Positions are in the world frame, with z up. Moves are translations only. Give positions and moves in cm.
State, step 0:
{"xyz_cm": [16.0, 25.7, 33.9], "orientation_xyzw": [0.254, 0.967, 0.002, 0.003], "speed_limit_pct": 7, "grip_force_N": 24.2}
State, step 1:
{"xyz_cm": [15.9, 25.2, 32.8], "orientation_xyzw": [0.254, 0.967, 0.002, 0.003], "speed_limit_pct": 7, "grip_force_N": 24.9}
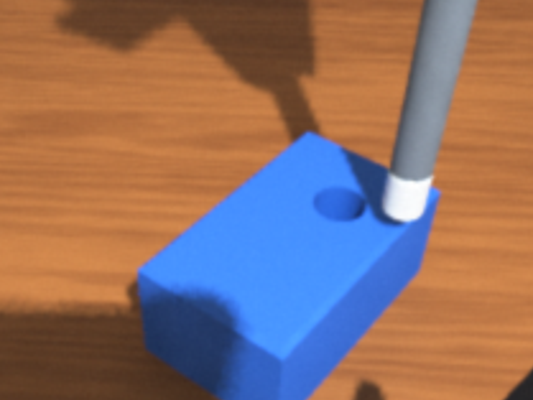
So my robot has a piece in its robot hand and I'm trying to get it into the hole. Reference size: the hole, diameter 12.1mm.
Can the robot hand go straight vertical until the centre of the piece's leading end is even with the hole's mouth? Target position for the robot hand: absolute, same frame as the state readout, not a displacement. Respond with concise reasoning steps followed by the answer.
Now at [15.9, 25.2, 32.8]
Move by [0.0, 0.0, -0.5]
x: 15.9 + 0.0 = 15.9
y: 25.2 + 0.0 = 25.2
z: 32.8 - 0.5 = 32.3
Answer: [15.9, 25.2, 32.3]
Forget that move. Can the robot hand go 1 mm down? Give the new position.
[15.9, 25.2, 32.7]
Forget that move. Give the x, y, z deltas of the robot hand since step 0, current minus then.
[-0.1, -0.5, -1.1]
